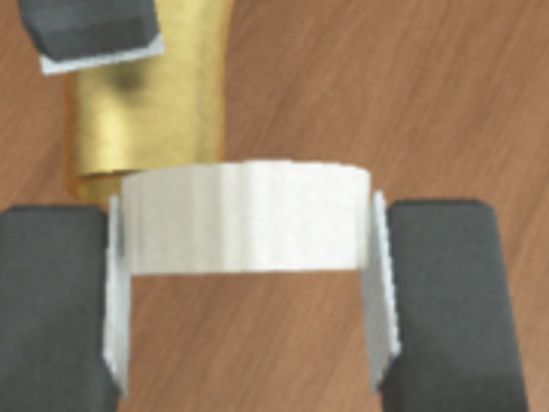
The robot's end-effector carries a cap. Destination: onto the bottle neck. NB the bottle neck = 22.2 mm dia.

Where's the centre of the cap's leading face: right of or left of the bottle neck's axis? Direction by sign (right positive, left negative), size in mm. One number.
13
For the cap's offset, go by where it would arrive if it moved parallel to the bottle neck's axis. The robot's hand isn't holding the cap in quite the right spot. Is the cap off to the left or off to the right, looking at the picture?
It's off to the right.
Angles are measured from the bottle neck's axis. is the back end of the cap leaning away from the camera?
yes
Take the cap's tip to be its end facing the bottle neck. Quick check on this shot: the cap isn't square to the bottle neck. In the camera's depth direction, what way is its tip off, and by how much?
Toward the camera, 7°
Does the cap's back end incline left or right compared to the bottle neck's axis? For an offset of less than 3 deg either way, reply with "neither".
neither
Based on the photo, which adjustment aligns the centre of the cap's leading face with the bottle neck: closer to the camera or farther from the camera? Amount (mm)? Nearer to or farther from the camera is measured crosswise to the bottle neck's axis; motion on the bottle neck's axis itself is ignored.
farther, 18 mm
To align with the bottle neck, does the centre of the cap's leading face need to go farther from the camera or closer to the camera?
farther
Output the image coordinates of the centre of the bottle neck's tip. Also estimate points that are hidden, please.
(144, 192)
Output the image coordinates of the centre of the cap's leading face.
(244, 178)
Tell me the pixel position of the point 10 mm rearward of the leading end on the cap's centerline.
(247, 262)
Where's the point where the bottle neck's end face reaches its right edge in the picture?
(221, 191)
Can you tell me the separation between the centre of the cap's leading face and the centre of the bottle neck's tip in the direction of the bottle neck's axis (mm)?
2 mm
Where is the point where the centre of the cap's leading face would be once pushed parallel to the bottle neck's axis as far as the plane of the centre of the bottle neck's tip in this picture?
(244, 158)
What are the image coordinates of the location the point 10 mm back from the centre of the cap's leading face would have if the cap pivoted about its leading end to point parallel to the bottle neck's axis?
(246, 261)
